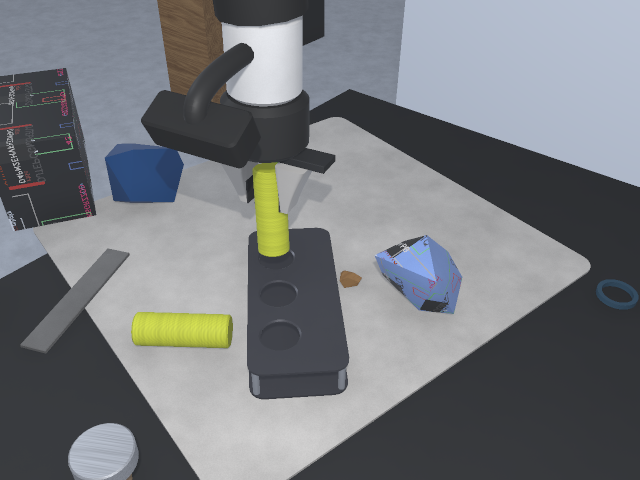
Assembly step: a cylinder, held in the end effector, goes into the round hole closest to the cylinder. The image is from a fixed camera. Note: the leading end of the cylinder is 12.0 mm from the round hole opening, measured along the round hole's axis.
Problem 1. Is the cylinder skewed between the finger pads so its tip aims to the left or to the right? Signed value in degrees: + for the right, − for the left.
6
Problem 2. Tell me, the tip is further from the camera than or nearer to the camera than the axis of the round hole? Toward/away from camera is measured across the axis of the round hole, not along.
nearer
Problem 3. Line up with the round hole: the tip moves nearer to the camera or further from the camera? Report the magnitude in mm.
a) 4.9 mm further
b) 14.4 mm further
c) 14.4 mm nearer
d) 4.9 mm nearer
a
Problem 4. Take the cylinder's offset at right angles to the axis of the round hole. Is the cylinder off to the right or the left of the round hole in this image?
The left
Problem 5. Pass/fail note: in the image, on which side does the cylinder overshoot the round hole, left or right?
Left
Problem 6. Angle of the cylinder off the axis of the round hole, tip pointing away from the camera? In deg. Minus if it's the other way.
-11
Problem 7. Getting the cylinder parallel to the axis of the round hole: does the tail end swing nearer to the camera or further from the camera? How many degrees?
nearer, 11 degrees
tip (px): (274, 250)
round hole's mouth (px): (276, 257)
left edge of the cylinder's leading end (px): (259, 251)
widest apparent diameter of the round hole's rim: 34 px
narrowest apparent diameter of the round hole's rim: 22 px
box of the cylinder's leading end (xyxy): [260, 243, 288, 257]
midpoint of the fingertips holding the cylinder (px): (268, 202)
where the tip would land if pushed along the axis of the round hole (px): (274, 261)
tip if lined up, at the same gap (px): (276, 246)
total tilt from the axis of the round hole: 11 degrees
